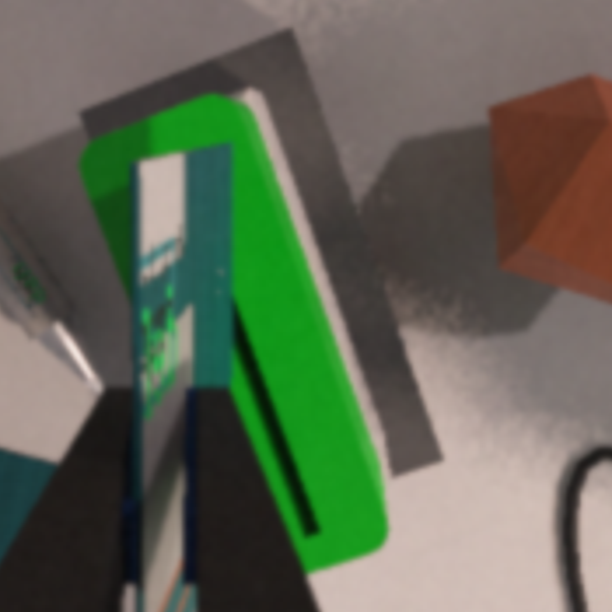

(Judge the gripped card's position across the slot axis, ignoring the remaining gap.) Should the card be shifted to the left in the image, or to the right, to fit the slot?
It should be shifted to the right.

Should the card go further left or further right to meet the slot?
right

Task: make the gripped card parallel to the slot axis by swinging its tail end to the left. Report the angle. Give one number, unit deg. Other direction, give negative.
-1.0

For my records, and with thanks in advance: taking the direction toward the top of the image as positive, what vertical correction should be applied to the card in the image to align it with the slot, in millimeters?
-9.3 mm

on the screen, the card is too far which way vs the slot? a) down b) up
b

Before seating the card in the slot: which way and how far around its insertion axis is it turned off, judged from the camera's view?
clockwise 20.9°

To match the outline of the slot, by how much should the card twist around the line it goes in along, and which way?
Anticlockwise, 20.9°.

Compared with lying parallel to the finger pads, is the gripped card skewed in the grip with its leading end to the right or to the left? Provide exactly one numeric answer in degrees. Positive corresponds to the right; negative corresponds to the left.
6.6

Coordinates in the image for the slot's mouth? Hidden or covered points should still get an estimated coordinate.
[253, 375]

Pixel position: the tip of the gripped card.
[229, 328]

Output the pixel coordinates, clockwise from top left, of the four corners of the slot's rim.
[181, 211], [199, 204], [321, 532], [304, 538]

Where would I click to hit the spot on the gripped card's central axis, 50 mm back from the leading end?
[188, 394]

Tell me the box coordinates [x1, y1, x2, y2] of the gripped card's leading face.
[225, 152, 233, 494]

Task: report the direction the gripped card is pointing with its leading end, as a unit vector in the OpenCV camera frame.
[0.11, -0.23, 0.97]

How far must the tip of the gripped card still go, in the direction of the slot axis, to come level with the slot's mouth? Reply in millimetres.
Can't tell exactly when looking along the axis: roughly 8 to 31 mm. A side view would help.

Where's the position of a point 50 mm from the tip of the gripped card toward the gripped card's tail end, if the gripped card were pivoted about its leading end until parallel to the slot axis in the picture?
[195, 391]

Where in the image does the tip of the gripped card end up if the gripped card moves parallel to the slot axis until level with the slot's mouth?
[235, 316]

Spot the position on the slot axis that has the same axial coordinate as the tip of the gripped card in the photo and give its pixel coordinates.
[248, 390]
